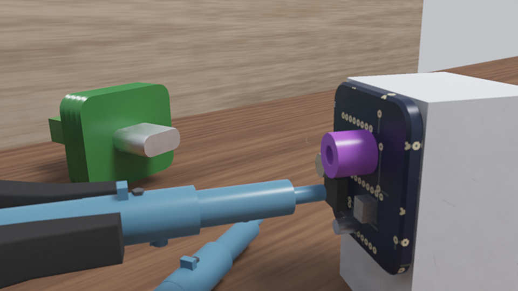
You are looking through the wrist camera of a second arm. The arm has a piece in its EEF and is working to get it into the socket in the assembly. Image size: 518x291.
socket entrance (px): [329, 155]
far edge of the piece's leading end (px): [319, 192]
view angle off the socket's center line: 67.9°
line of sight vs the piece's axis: 65.3°
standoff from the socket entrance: 0.1 cm
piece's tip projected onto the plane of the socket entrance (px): [326, 191]

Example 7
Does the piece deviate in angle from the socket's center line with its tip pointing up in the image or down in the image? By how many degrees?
0.8° up

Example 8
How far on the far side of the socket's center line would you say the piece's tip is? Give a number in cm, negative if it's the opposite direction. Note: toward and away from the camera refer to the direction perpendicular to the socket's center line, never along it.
0.5

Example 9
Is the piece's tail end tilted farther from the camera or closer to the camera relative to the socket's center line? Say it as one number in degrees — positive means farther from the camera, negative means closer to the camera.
-3.9
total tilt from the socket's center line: 4.0°
